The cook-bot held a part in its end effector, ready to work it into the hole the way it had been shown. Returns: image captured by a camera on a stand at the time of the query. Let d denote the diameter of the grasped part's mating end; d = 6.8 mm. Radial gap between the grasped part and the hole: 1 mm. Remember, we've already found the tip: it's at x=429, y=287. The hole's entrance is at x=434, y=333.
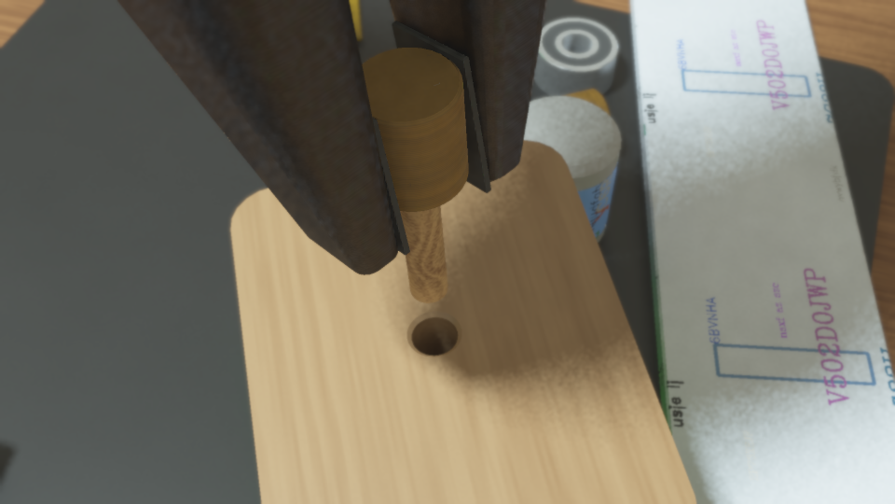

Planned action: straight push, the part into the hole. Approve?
Yes. It's lined up and straight, so guide it straight in.
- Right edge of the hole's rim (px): x=457, y=331
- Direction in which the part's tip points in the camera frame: [0.06, 0.63, 0.77]
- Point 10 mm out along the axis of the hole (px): x=430, y=302
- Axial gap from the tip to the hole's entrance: 14 mm
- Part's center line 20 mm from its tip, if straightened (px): x=420, y=214
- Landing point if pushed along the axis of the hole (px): x=434, y=333
